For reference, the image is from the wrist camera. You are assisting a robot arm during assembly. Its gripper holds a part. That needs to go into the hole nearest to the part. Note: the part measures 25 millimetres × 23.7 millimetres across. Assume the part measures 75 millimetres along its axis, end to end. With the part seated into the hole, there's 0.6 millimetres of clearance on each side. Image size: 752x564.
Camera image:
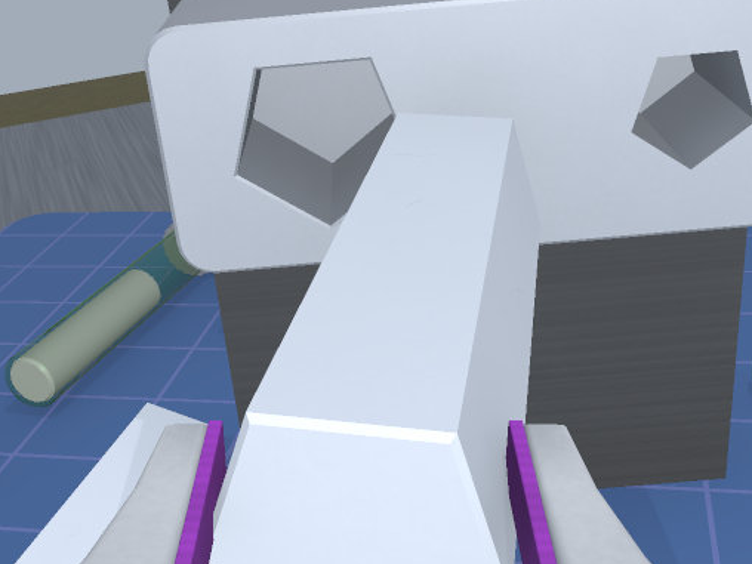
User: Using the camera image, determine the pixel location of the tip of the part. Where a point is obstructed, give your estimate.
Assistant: (452, 188)
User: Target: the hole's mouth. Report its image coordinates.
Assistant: (321, 140)
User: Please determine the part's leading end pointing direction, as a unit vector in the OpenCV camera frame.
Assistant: [0.18, -0.46, 0.87]
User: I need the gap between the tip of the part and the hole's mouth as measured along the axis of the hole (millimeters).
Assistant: 12 mm
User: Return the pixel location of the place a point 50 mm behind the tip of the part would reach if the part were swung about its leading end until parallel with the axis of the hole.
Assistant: (500, 368)
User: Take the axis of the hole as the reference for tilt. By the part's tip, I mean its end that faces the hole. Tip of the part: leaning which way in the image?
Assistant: Right
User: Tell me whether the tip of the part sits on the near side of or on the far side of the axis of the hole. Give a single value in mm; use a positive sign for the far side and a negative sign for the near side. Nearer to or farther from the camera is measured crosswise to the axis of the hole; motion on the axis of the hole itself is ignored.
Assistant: 5
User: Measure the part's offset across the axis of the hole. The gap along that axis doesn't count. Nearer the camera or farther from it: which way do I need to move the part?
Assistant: Nearer the camera.
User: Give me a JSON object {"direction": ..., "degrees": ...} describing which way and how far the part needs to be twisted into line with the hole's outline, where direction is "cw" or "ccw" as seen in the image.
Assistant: {"direction": "ccw", "degrees": 5}
